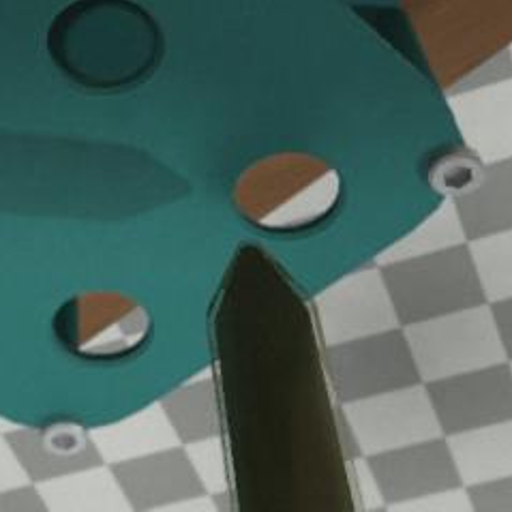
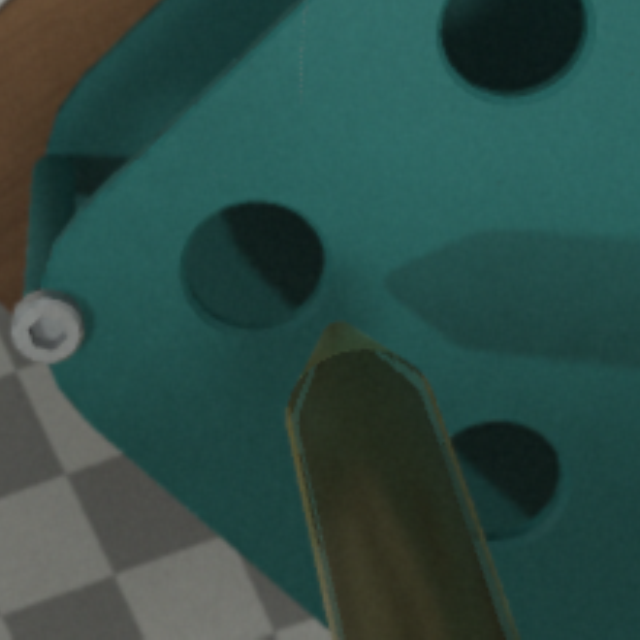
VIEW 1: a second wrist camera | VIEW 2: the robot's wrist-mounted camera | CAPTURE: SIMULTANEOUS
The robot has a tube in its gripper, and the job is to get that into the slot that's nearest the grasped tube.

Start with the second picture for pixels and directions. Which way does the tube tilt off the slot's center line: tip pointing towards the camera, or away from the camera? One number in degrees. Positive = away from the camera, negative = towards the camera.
-3
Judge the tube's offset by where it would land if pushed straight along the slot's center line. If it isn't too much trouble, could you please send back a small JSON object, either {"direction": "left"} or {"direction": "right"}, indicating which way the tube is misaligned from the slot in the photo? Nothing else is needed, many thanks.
{"direction": "right"}
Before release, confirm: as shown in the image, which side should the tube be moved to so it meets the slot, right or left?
Left
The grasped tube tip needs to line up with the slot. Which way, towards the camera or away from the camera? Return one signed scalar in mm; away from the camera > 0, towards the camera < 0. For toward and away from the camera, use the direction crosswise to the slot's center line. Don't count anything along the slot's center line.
-2
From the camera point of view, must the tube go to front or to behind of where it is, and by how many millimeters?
To front, 2 mm
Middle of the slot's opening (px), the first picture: (288,197)
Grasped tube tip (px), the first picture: (249,249)
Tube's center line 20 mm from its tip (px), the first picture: (272,380)
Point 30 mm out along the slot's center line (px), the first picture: (335,392)
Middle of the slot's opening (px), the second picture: (256,269)
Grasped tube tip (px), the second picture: (339,336)
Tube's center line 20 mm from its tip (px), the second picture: (380,484)
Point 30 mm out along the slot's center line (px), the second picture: (294,462)
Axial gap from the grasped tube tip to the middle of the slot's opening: 10 mm
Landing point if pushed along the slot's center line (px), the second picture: (323,279)
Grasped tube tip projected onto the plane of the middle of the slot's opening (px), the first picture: (238,191)
